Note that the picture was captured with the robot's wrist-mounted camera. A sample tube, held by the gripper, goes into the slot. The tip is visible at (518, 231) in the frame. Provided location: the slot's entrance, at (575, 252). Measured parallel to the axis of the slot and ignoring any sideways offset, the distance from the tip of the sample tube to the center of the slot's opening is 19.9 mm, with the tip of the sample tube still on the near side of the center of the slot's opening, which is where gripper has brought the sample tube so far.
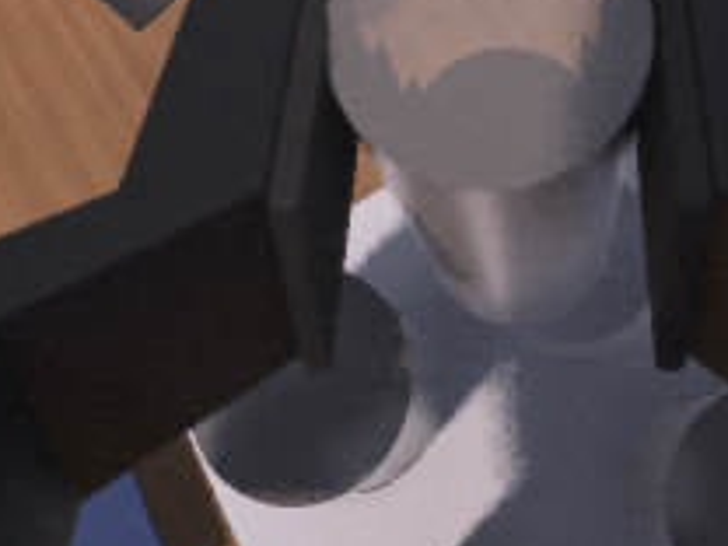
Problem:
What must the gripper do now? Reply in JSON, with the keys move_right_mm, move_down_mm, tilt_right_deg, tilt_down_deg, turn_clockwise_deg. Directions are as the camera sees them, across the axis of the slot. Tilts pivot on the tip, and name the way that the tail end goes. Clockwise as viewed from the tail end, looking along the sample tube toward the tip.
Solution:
{"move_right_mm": 8.7, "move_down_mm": 0.3, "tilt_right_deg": 1, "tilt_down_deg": 2, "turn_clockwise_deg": 0}
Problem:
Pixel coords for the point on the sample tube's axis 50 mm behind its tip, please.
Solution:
(505, 144)
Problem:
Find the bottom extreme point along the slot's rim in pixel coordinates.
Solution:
(577, 343)
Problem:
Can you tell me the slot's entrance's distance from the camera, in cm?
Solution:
20.3 cm
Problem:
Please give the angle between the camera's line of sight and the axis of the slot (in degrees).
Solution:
8°
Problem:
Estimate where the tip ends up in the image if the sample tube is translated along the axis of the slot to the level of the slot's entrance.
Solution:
(519, 250)
